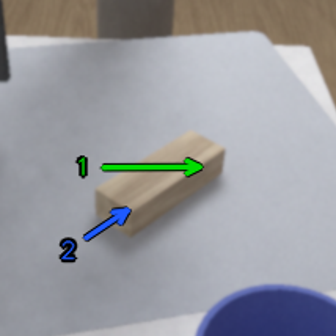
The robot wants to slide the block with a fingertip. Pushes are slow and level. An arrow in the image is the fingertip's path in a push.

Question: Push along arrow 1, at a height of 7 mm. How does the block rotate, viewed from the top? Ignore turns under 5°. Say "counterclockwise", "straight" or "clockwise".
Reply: clockwise
